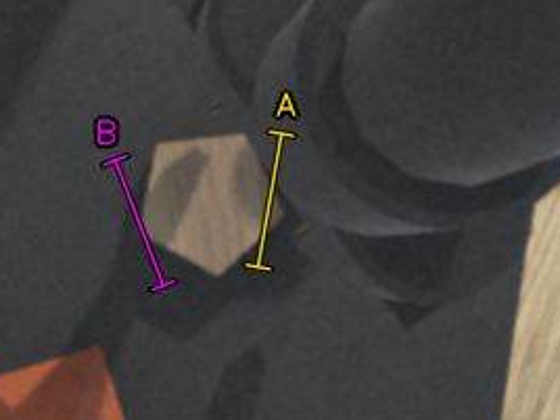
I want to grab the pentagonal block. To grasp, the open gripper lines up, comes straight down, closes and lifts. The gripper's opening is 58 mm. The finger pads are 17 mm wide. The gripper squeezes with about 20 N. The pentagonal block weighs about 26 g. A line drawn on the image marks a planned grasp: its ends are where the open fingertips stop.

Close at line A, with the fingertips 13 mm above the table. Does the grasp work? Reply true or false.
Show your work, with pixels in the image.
Open fingertips: (258, 267) and (281, 133)
Way in: clear.
The fingers overlap it by 5 mm from their tips.
They meet a corner or a slope.
That's too steep for friction to hold.
Answer: false
